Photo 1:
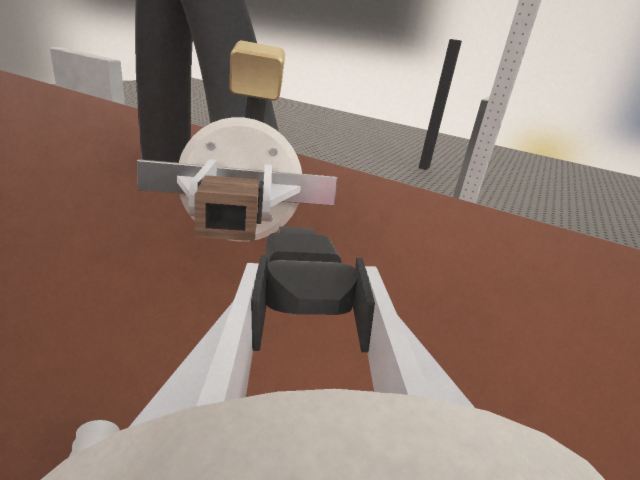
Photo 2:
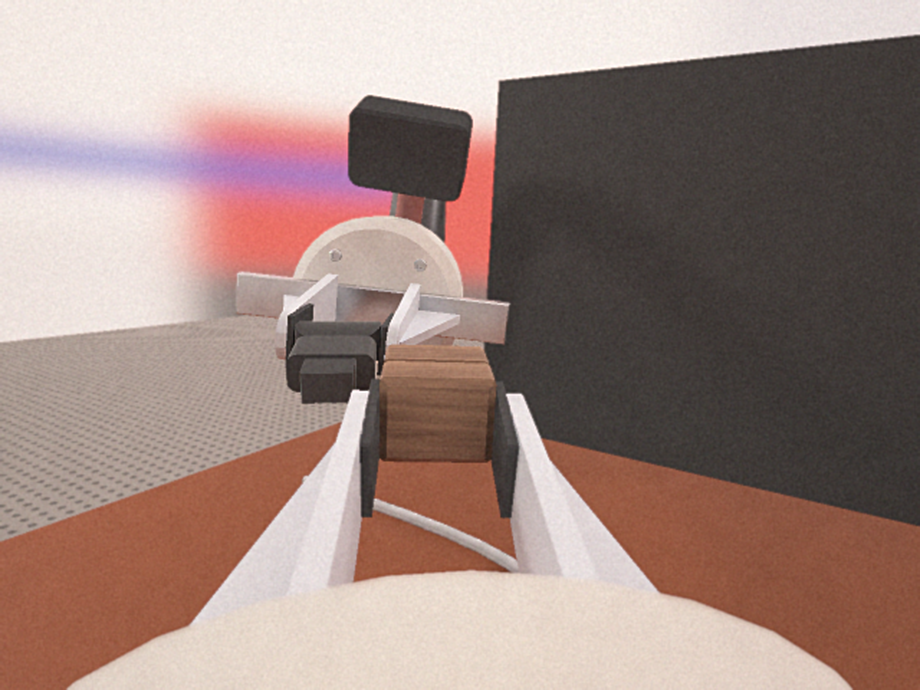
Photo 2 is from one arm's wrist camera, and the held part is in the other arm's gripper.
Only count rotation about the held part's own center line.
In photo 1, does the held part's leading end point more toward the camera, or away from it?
Away

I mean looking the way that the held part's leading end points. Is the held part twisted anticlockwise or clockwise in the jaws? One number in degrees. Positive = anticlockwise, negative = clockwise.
-4
